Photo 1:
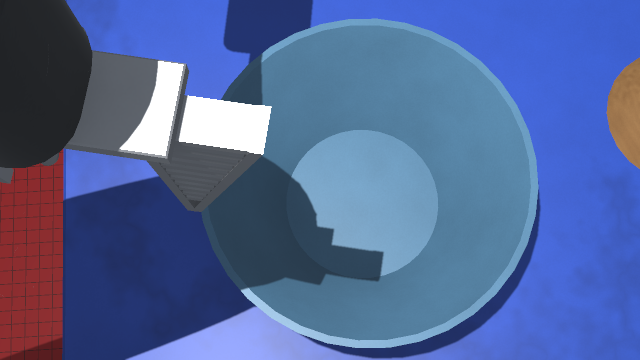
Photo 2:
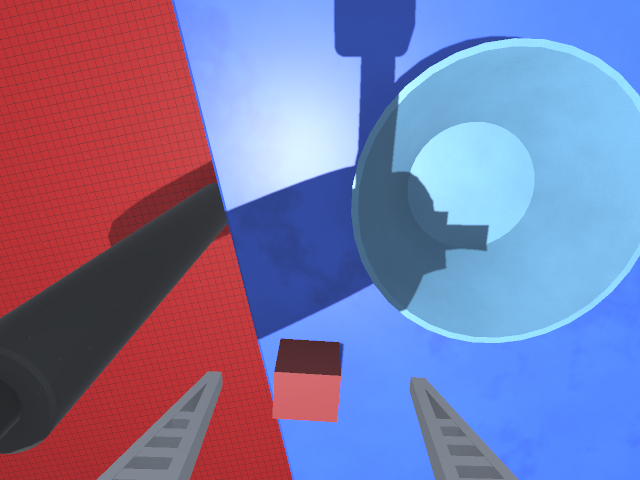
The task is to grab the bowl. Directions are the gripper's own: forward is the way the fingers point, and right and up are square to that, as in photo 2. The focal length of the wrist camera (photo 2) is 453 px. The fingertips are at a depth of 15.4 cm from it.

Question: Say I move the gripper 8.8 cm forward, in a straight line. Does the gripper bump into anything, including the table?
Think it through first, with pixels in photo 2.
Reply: Path of the gripper's tip: (316, 381) to (318, 285)
Height above the table: 15.6 cm to 6.8 cm
Nothing is in the way.
Answer: No
